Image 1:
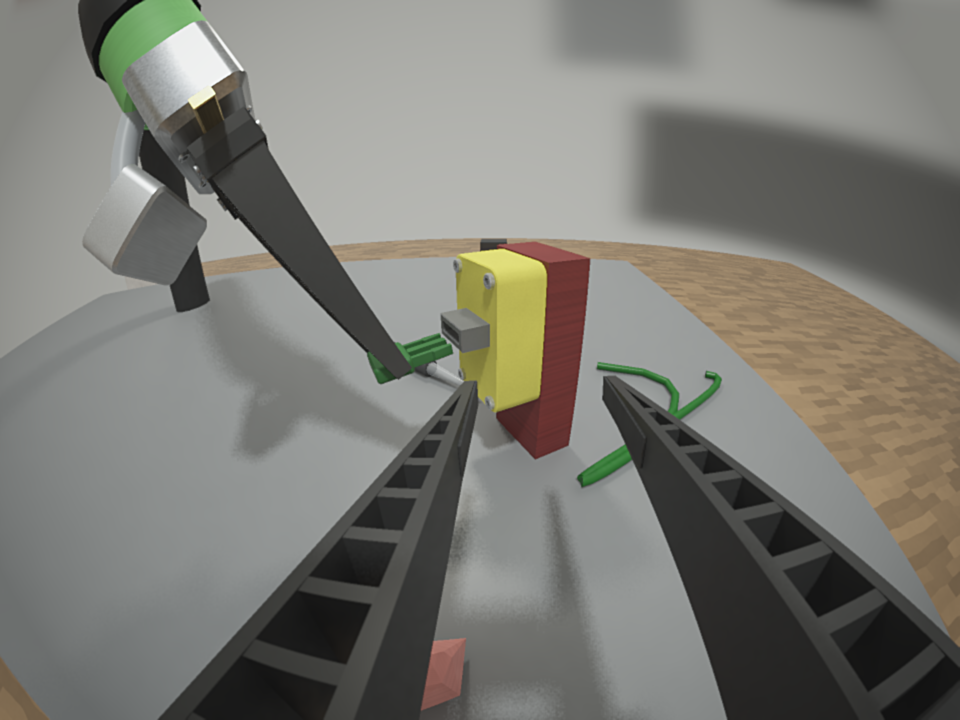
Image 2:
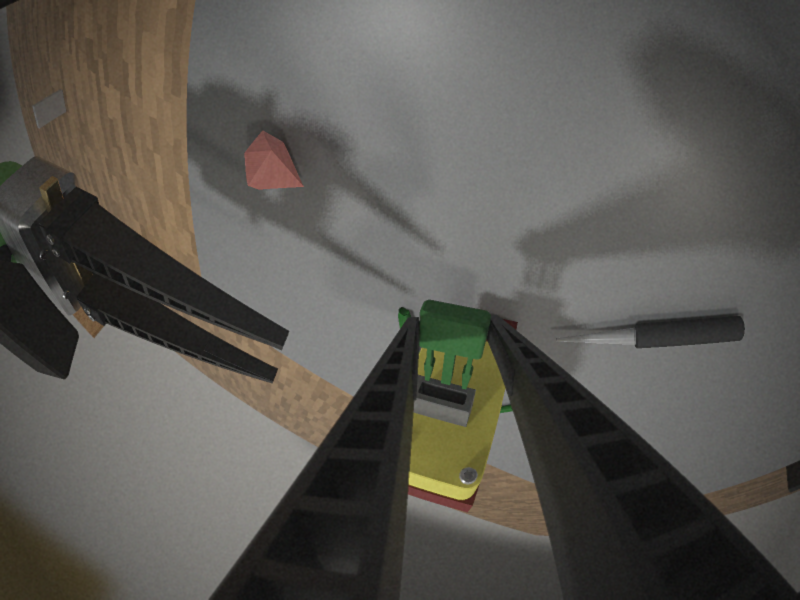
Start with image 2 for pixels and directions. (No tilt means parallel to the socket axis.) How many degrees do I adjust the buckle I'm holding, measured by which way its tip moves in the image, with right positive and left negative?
3.3°

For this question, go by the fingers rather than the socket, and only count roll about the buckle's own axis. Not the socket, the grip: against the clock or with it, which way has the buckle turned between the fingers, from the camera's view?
with

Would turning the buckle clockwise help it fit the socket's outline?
Yes.

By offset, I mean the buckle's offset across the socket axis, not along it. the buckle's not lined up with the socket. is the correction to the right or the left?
to the left

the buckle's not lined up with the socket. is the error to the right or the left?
to the right

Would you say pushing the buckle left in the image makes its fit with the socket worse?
No

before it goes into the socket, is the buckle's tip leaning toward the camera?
yes

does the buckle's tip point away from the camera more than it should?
no

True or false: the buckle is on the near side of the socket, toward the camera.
False
